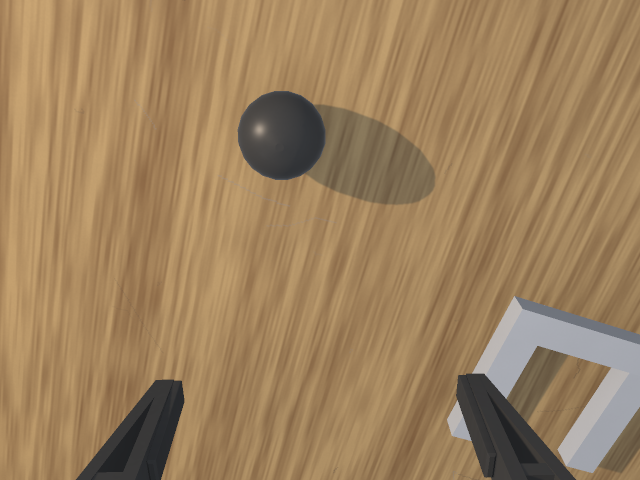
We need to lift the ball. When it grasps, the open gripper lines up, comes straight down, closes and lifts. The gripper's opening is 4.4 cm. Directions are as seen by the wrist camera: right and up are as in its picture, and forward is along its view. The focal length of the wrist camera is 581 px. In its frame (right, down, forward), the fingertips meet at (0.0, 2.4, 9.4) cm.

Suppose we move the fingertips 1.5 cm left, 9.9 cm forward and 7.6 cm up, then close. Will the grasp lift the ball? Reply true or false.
false

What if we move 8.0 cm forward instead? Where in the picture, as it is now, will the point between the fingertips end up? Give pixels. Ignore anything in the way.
(320, 319)

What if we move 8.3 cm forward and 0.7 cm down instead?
(320, 341)

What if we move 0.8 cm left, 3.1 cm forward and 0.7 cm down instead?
(284, 381)

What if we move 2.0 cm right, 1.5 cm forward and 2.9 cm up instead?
(429, 212)

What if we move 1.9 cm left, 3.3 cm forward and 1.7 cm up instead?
(232, 270)

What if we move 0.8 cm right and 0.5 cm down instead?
(368, 415)
